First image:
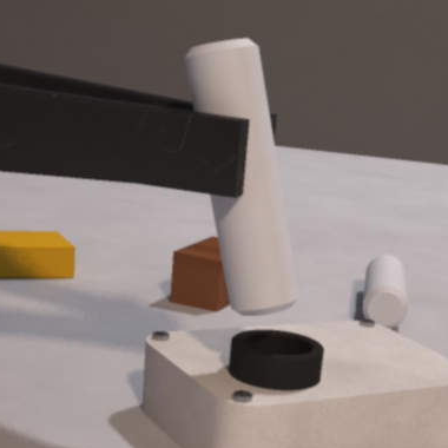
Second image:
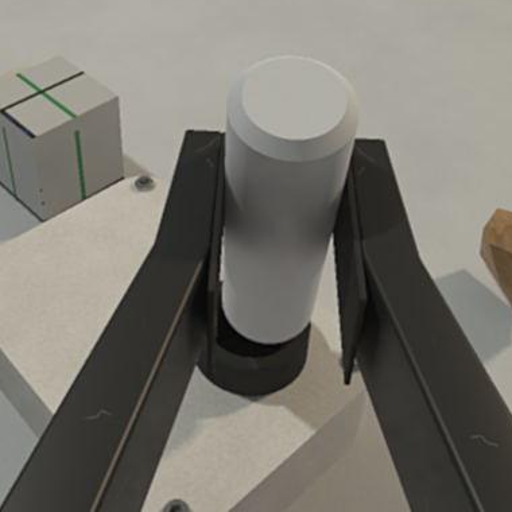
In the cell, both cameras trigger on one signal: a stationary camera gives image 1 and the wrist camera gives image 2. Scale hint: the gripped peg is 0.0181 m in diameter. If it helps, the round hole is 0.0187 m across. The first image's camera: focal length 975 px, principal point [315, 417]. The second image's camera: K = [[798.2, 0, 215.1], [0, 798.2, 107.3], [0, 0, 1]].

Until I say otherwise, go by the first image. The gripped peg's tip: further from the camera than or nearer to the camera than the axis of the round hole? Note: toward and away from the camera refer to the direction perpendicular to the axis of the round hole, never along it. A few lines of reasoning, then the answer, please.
The first image: leading end at [266, 309], round hole at [278, 343]
The second image: leading end at [267, 302], round hole at [251, 318]
Let g be the gap along the axis, d the offset away from the first image's camera, and s the offset to the right in the first image
s ≈ -4.0 mm
In the first image it looks 8.4 mm out along the axis: 0.96 g + 0.3 d = 8.4
In the second image it looks 3.0 mm across the axis (right is positive): -0.96 d - 0.27 s = 3.0
Solving: g = 9.4 mm, d = -2.0 mm
So: nearer
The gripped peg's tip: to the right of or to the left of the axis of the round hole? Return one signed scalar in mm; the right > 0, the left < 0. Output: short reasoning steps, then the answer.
Leading end at [266, 309], round hole at [278, 343]
Gap along the axis ≈ 9.5 mm
Pushed straight in, it lands at [262, 343]
Its miss has a component of 15.2 px to the left
Scale that way ≈ 3.76 px/mm
Offset = 15.2 / 3.76 = 4.0 mm
So: -4.0
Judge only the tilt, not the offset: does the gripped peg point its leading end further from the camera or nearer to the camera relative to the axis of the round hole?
nearer
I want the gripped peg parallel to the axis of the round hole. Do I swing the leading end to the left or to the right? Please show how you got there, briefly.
Leading end at [266, 309]
50 mm back along its center line: [231, 111]
If it were straight, that would be at [286, 110]
The difference has a component of 55.0 px to the left
At about 4.11 px/mm, that's 55.0 / 4.11 = 13.4 mm
Its back end leans asin(13.4 / 50) = 16° that way, so its leading end points to the right
So: left
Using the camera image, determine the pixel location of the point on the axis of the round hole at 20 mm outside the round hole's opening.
[285, 269]
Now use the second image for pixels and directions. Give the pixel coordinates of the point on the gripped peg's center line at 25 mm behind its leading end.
[275, 242]
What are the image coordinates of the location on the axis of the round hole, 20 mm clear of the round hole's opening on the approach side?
[255, 252]
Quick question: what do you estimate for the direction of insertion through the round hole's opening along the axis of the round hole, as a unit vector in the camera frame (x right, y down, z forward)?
[-0.02, 0.81, 0.59]
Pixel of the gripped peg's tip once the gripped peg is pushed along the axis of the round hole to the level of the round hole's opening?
[265, 333]
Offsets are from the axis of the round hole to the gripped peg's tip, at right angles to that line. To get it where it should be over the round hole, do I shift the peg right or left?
left
